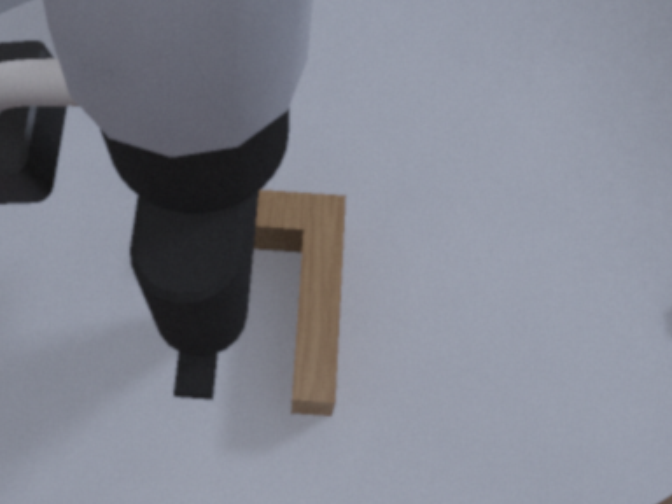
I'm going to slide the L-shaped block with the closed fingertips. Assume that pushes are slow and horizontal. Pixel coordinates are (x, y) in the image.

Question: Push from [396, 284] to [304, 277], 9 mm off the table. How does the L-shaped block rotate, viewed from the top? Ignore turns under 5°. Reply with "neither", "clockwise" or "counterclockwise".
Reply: neither
